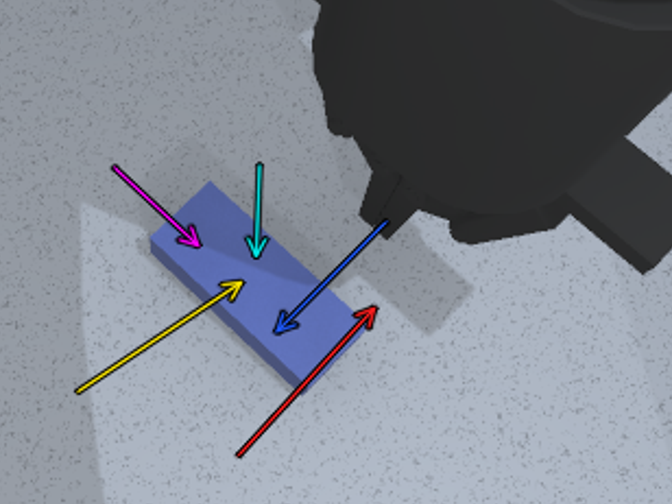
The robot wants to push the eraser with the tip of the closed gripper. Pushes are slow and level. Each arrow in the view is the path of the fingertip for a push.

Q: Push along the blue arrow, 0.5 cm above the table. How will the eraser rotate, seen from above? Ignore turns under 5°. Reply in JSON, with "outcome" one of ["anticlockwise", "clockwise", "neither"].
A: {"outcome": "clockwise"}
